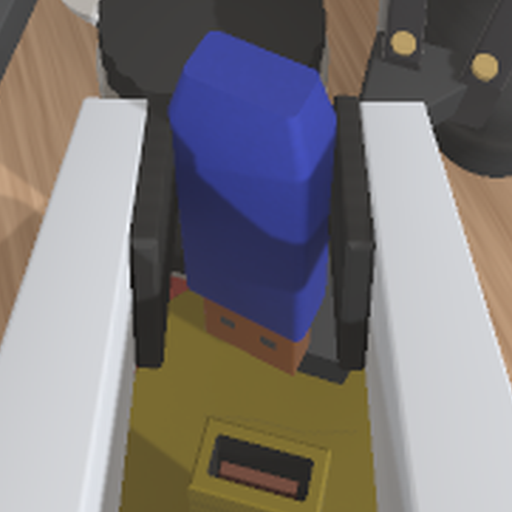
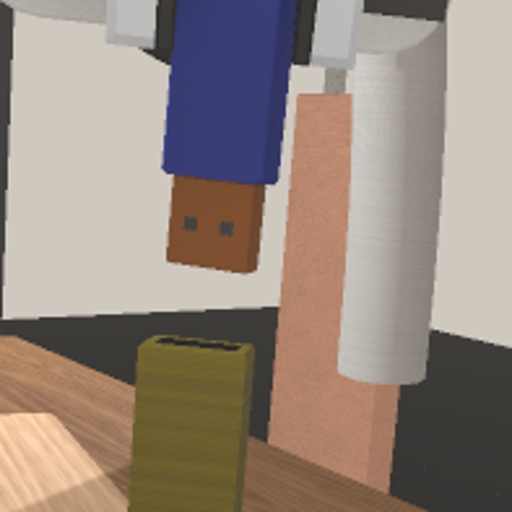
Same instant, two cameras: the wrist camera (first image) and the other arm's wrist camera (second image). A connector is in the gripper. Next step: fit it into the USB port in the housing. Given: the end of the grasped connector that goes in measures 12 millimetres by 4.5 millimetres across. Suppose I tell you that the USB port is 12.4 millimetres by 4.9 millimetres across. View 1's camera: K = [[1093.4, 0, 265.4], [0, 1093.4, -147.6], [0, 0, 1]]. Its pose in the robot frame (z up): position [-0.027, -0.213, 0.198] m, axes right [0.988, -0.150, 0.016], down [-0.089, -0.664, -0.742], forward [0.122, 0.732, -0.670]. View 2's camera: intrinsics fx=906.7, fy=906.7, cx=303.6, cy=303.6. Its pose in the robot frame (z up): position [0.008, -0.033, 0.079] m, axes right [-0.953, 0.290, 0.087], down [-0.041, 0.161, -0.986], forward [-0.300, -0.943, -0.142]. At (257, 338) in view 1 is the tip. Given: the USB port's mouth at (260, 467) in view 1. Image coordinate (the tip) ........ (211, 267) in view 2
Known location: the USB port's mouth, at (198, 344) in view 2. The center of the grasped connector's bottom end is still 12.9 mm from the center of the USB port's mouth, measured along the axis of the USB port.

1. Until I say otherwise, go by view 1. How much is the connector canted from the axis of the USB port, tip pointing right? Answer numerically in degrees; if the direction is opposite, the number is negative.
1

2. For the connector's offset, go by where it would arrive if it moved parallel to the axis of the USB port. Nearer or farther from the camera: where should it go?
nearer

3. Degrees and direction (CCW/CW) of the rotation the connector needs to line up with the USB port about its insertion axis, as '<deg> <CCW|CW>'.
13 CCW

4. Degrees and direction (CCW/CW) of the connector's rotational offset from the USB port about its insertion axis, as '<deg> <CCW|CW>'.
13 CW

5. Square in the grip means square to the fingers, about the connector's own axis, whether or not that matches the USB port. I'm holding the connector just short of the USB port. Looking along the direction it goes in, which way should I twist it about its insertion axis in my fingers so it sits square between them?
Counterclockwise

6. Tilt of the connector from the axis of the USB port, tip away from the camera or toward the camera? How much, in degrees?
Toward, 1°

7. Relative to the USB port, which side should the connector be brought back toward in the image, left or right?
Right
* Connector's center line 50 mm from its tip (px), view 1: (251, 84)
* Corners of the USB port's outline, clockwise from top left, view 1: (217, 433), (314, 459), (305, 503), (206, 474)
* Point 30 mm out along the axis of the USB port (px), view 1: (264, 361)
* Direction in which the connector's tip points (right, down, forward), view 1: [0.01, 0.75, 0.66]
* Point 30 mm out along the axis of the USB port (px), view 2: (212, 141)
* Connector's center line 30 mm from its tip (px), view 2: (232, 42)
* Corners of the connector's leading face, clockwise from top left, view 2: (164, 262), (179, 259), (258, 271), (245, 274)
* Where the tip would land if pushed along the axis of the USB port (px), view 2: (204, 358)
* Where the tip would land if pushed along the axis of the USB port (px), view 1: (256, 382)

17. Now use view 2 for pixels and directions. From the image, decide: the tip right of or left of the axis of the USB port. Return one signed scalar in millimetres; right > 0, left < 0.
1

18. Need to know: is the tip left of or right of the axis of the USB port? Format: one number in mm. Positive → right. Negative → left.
1
